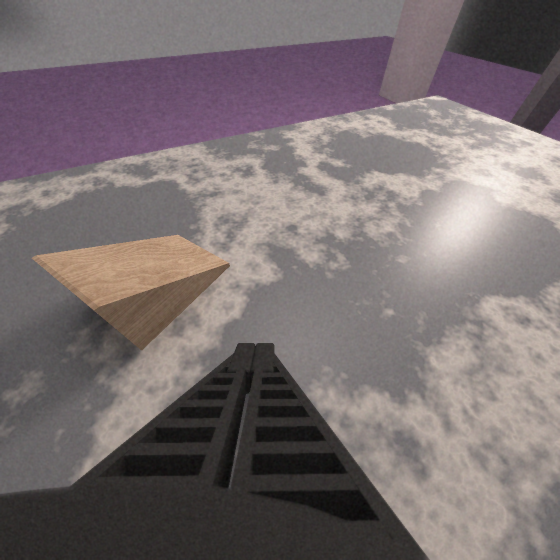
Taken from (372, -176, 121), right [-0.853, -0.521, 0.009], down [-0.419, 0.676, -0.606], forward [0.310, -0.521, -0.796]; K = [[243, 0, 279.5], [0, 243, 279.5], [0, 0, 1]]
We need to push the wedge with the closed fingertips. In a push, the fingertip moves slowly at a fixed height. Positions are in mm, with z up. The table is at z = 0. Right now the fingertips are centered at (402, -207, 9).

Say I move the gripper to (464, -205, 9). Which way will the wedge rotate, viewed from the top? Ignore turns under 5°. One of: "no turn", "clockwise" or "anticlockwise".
no turn

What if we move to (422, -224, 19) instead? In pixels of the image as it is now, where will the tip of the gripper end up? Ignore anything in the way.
(243, 296)

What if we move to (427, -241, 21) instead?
(253, 269)
